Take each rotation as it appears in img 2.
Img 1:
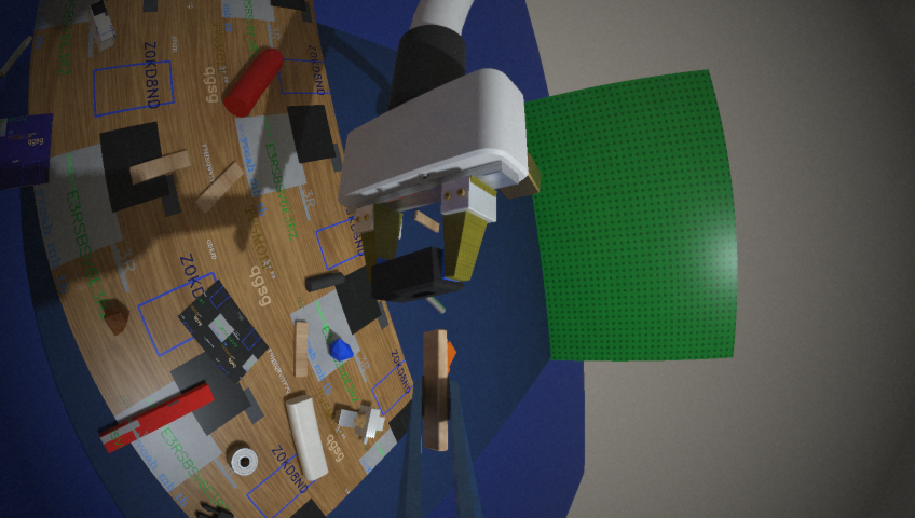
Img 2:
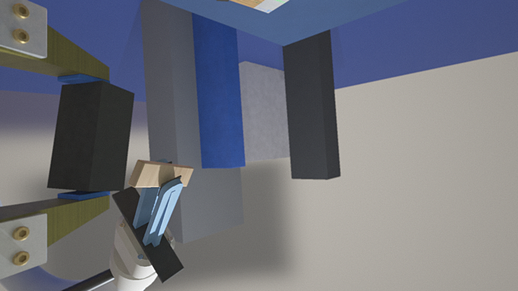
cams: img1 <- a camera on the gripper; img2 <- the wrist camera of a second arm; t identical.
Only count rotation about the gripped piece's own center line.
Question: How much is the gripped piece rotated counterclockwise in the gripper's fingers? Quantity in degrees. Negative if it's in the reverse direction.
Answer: 29.3
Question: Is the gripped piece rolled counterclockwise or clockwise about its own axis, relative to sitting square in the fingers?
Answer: counterclockwise
